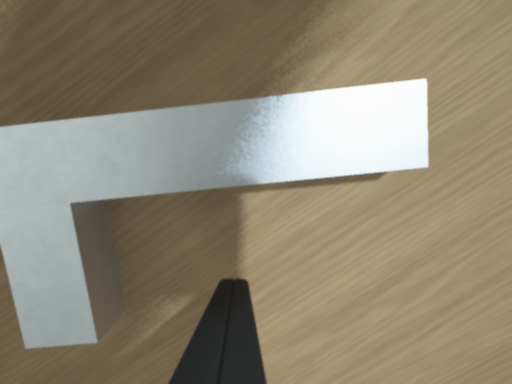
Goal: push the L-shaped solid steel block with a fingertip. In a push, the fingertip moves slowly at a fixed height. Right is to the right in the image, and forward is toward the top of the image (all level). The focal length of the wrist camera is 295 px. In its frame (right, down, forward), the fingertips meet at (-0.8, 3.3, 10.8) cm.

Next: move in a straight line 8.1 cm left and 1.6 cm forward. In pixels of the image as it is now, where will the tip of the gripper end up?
(10, 239)

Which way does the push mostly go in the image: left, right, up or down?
left

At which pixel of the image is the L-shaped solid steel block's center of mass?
(167, 180)

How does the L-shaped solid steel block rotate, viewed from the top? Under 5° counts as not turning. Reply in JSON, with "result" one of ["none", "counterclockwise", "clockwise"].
{"result": "clockwise"}
